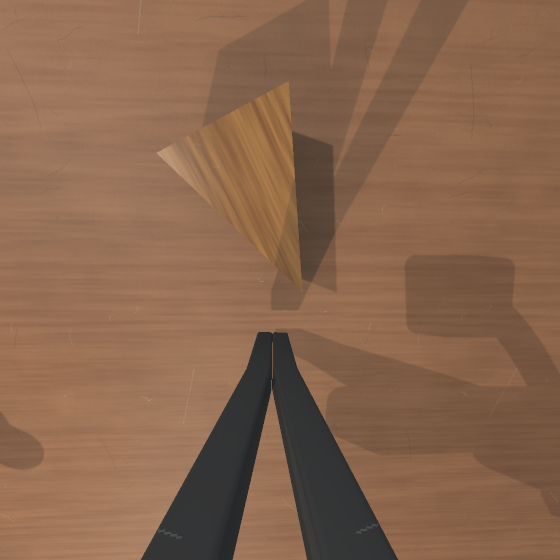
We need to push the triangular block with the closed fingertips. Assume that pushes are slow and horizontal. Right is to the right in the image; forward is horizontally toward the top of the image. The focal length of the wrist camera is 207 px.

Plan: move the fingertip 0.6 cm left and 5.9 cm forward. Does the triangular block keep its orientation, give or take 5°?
No
